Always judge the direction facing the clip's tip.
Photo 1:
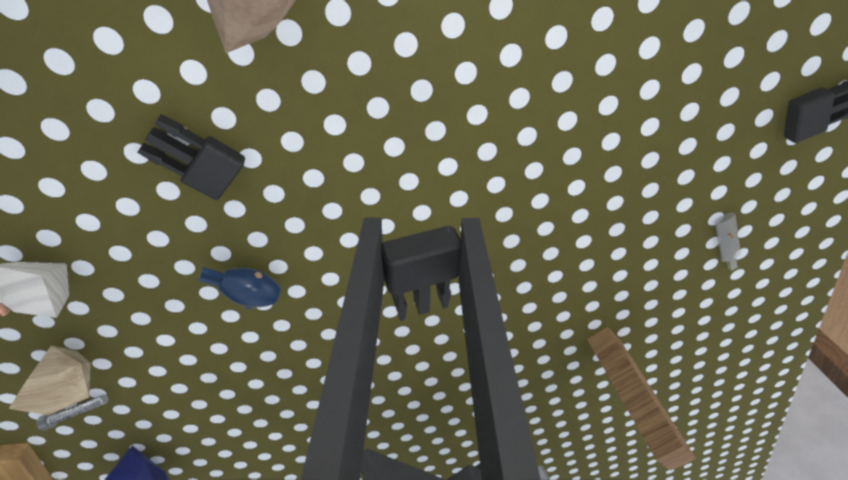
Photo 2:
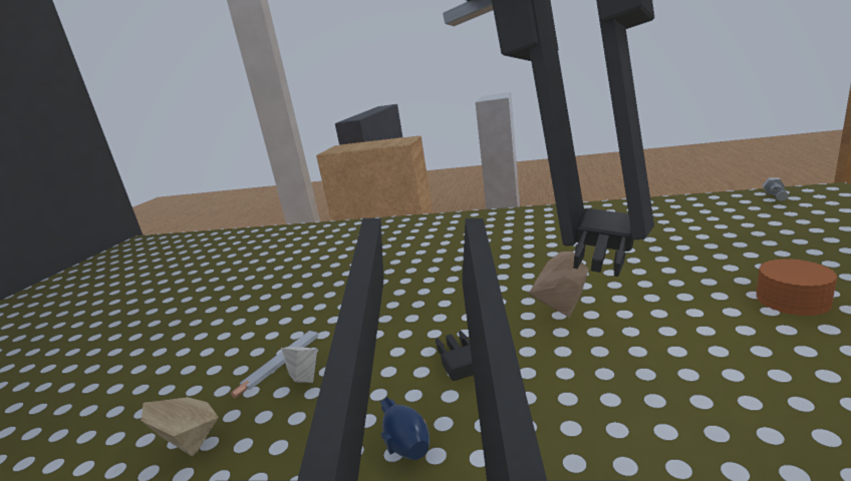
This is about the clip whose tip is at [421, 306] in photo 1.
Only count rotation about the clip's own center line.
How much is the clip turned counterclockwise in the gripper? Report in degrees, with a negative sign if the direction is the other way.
-19

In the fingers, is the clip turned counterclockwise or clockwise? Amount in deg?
clockwise, 19 deg
